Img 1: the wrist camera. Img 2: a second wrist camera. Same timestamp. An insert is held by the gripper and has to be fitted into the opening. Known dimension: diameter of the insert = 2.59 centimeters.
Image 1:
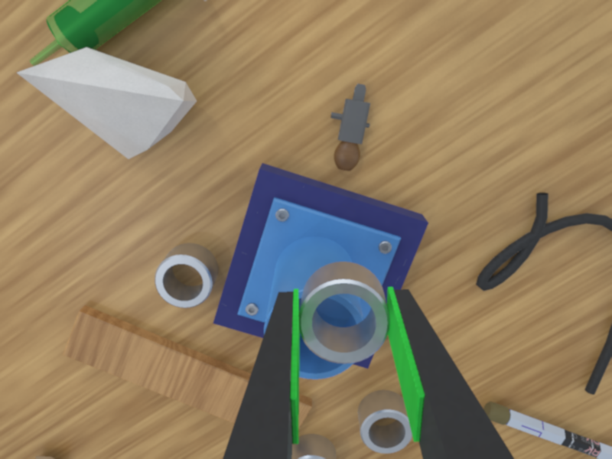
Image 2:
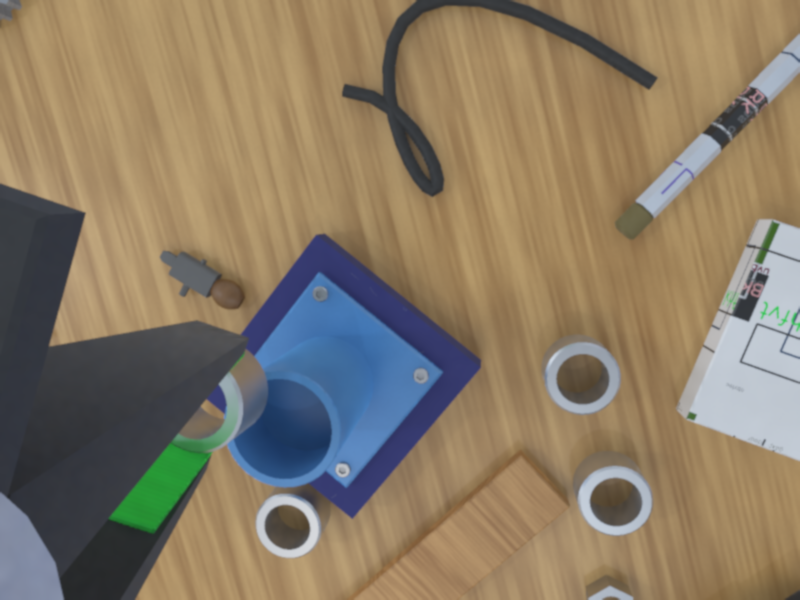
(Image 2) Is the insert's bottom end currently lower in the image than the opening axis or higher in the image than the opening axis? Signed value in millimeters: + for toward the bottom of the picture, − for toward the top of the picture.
-14.3

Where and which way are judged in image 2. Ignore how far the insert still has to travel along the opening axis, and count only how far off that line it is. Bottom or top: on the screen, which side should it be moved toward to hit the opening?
bottom

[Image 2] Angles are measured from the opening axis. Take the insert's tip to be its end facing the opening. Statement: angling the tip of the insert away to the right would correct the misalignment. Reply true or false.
false

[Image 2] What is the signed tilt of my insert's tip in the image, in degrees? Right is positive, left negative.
4°
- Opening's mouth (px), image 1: (314, 335)
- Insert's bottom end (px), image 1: (343, 300)
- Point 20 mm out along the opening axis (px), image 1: (314, 368)
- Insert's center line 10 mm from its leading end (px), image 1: (343, 313)
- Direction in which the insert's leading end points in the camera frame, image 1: [0.05, -0.25, 0.97]
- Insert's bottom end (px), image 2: (223, 387)
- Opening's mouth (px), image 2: (281, 429)
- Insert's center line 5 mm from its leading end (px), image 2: (214, 391)
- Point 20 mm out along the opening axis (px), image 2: (257, 453)
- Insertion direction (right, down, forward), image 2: [0.13, -0.12, 0.98]
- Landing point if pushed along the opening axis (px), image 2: (235, 379)
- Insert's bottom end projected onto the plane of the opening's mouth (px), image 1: (341, 289)

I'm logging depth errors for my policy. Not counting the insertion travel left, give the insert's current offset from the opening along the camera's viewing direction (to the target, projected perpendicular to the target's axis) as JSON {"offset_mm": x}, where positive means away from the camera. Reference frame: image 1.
{"offset_mm": -16.8}

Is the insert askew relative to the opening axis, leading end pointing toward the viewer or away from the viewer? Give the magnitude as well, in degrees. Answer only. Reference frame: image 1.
3° away

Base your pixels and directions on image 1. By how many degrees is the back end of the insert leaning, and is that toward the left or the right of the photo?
2°, toward the left.
